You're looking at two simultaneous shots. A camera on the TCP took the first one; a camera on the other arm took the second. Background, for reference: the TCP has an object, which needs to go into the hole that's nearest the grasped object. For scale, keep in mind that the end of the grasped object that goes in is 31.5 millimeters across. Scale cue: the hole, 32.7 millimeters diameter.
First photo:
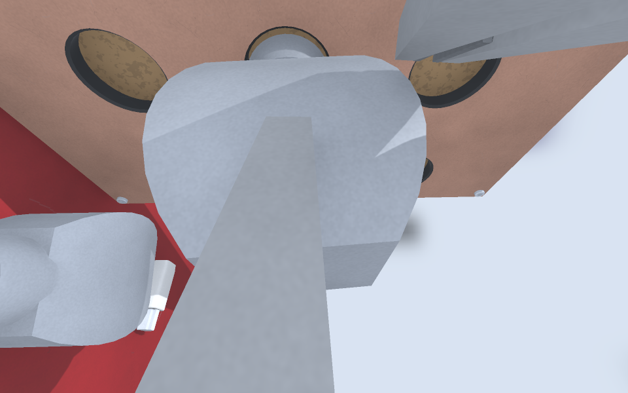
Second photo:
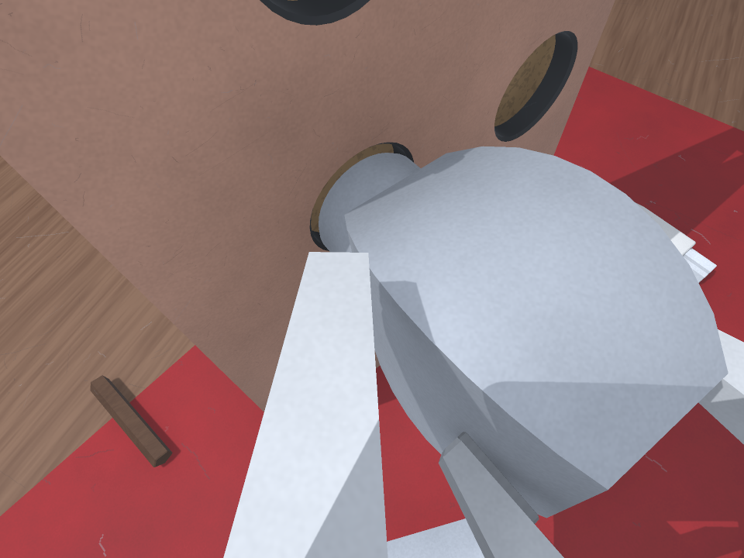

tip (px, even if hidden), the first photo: (288, 75)
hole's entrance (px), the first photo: (288, 74)
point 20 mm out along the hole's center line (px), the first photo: (286, 106)
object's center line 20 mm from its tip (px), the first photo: (290, 106)
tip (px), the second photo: (367, 203)
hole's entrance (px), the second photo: (364, 200)
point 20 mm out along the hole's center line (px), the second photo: (414, 248)
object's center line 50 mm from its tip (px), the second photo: (504, 339)
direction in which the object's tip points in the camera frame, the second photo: [-0.58, -0.65, 0.49]
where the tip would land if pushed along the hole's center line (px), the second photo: (364, 201)
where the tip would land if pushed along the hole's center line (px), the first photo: (288, 74)
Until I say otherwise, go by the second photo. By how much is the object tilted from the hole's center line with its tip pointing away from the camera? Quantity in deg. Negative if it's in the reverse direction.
+4
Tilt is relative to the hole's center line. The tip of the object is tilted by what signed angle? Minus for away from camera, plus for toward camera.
-4°
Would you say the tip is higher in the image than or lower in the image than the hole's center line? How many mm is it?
0 mm
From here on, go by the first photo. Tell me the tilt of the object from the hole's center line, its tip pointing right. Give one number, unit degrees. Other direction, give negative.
-3
